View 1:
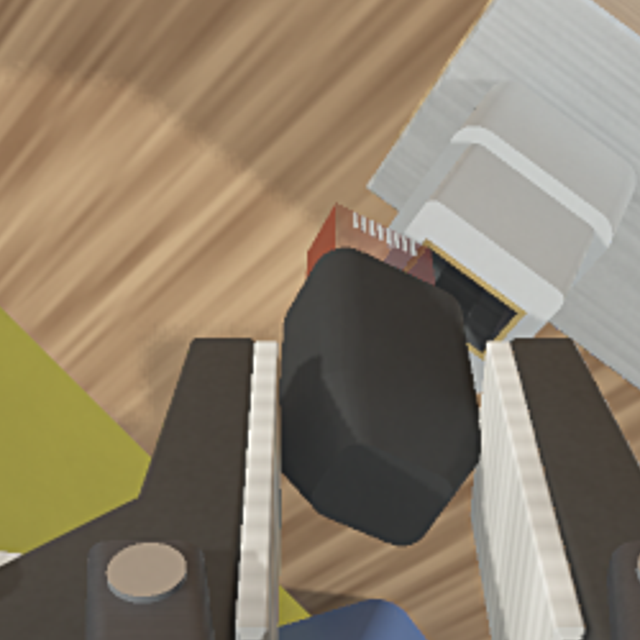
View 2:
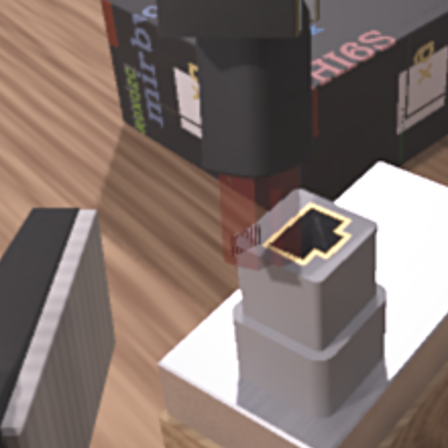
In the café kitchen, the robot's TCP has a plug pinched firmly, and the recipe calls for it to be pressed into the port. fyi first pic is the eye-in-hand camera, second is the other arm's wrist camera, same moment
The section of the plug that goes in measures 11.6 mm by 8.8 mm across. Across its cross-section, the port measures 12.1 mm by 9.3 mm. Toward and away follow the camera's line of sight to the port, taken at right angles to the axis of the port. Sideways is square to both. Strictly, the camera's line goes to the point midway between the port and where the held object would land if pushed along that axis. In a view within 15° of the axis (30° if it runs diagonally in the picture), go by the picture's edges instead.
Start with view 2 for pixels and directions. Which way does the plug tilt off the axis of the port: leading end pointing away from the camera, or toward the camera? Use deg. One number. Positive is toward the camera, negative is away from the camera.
+22
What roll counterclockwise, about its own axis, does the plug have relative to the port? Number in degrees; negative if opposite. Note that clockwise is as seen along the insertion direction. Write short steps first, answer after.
Across its leading end, its midline runs from [241, 252] to [286, 262]
Matched to the port, that would run from [242, 252] to [285, 262]
So it's rolled about 2° counterclockwise
=> +2
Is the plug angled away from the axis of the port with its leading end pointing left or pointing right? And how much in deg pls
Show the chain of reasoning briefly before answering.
Leading end at [263, 257]
30 mm back along its center line: [255, 65]
If it were straight, that would be at [250, 92]
The difference has a component of 5.1 px right
At about 7.05 px/mm, that's 5.1 / 7.05 = 0.7 mm
Its back end leans asin(0.7 / 30) = 1° that way, so its leading end points left
=> Left, 1°
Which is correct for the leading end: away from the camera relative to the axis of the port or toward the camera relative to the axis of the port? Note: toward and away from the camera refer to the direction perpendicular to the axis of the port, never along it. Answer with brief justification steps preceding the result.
View 2: leading end at [263, 257], port at [307, 233]
View 1: leading end at [368, 249], port at [455, 300]
Let g be the gap along the axis, d the offset away from view 2's camera, and s the offset to the right in view 2
s ≈ -7.3 mm
In view 2 it looks -3.5 mm out along the axis: 0.76 g + 0.64 d + 0.02 s = -3.5
In view 1 it looks 0.0 mm out along the axis: 0.56 g - 0.44 d + 0.7 s = 0.0
Solving: g = 2.6 mm, d = -8.3 mm
=> Toward
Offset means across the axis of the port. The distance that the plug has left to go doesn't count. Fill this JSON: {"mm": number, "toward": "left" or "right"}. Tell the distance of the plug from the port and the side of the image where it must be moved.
{"mm": 7.3, "toward": "right"}
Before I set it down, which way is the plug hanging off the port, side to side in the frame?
Left
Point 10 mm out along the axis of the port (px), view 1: [427, 346]
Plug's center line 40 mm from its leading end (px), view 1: [380, 471]
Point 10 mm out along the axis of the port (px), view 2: [305, 185]
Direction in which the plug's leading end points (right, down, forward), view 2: [0.03, 0.95, 0.33]
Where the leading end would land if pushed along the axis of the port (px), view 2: [264, 269]
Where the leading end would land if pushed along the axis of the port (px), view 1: [376, 238]
